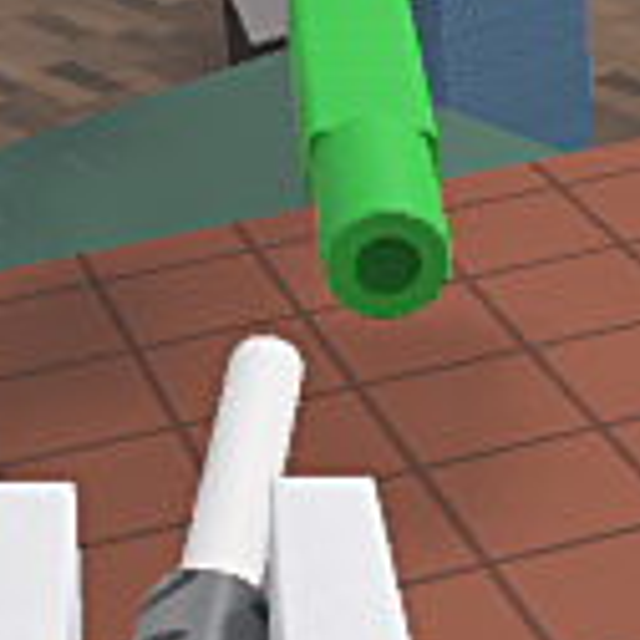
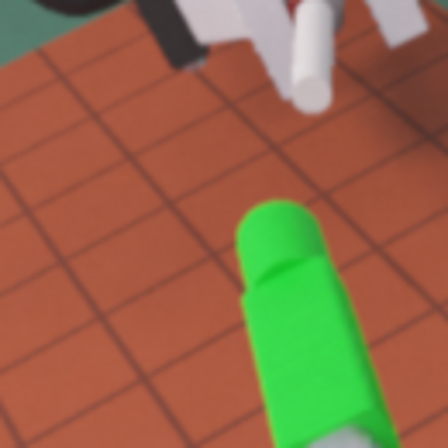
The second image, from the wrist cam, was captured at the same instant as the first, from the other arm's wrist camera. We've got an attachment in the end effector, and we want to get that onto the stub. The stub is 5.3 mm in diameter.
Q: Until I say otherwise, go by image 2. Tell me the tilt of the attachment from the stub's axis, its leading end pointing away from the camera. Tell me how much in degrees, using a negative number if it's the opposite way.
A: 4
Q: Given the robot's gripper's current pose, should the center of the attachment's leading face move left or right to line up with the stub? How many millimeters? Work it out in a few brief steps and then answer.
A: Leading end at [279, 239], stub at [311, 94]
Gap along the axis ≈ 25.2 mm
Pushed straight on, it lands at [285, 152]
Its miss has a component of 22.5 px left
Scale that way ≈ 7.31 px/mm
Offset = 22.5 / 7.31 = 3.1 mm
Answer: right, 3.1 mm
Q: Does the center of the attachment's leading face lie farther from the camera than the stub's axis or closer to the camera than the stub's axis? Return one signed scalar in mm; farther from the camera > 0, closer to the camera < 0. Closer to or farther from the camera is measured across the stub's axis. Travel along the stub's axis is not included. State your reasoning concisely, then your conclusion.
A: Image 2: leading end at [279, 239], stub at [311, 94]
Image 1: leading end at [387, 266], stub at [266, 367]
Let g be the gap along the axis, d the offset away from image 2's camera, and s the offset to the right in image 2
s ≈ -3.1 mm
In image 2 it looks 18.2 mm out along the axis: 0.4 g + 0.92 d + 0.02 s = 18.2
In image 1 it looks 10.3 mm out along the axis: 0.57 g - 0.64 d - 0.52 s = 10.3
Solving: g = 25.2 mm, d = 8.9 mm
Answer: 8.9
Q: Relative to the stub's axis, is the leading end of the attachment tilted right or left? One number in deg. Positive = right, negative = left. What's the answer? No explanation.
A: -9
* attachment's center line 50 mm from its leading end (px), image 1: [345, 7]
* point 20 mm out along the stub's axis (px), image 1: [297, 226]
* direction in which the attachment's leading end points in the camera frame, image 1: [0.06, 0.60, -0.80]
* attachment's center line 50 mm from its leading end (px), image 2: [339, 447]
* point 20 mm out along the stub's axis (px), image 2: [308, 159]
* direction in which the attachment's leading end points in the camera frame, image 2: [-0.23, -0.57, 0.79]
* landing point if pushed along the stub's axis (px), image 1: [359, 443]
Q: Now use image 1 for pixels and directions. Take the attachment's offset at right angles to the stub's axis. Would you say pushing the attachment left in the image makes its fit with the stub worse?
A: No
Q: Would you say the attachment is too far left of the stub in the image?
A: No
